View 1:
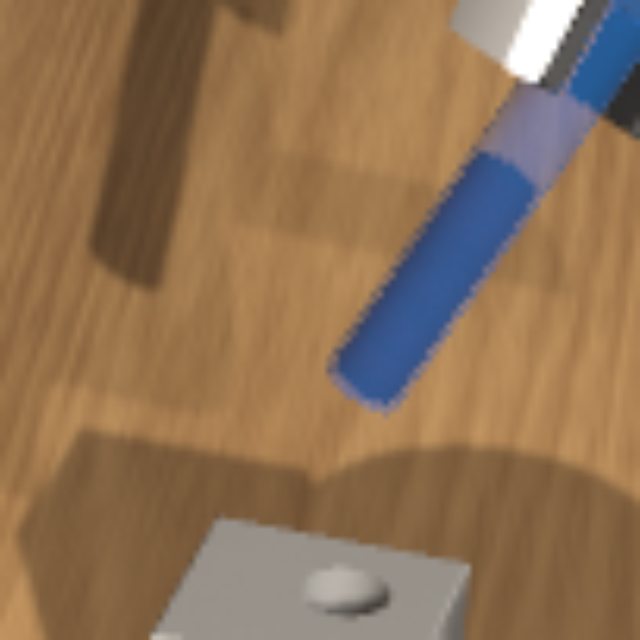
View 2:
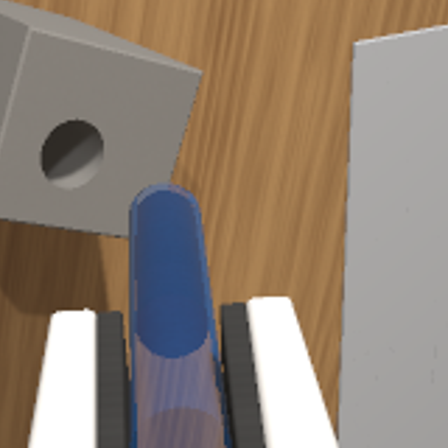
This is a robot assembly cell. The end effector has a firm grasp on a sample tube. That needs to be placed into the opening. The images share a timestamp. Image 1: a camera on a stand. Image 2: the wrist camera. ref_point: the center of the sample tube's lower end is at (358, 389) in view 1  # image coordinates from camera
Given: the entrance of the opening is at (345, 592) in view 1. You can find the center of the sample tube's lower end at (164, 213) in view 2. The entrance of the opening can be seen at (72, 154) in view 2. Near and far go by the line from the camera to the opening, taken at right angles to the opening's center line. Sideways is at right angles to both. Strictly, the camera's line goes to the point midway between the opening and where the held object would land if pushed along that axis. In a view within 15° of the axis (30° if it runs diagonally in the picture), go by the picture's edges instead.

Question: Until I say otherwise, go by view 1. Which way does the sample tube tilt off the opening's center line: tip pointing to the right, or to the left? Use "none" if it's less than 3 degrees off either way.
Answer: Left

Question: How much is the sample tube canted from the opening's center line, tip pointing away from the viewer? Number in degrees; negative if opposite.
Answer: -8

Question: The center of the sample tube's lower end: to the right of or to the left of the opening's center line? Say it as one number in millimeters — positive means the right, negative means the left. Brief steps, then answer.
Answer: Tip at (358, 389), opening at (345, 592)
Gap along the axis ≈ 24.7 mm
Pushed straight in, it lands at (343, 589)
Its miss has a component of 1.5 px to the left
Scale that way ≈ 9.13 px/mm
Offset = 1.5 / 9.13 = 0.2 mm
Final answer: -0.2
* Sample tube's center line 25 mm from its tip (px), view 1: (487, 202)
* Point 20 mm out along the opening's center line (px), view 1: (357, 431)
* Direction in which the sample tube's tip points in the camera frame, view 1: [-0.54, 0.75, 0.37]
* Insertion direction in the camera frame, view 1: [-0.07, 0.84, 0.54]
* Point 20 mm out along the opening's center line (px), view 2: (145, 197)
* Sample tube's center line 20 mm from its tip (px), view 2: (169, 287)
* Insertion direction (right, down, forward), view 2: [-0.54, -0.35, 0.77]
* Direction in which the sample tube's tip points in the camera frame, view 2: [-0.05, -0.46, 0.89]
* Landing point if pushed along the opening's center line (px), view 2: (73, 158)

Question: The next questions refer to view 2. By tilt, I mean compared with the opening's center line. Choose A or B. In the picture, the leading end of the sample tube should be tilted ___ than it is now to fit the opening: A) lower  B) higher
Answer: A

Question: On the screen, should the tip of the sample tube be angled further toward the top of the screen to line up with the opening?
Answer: No
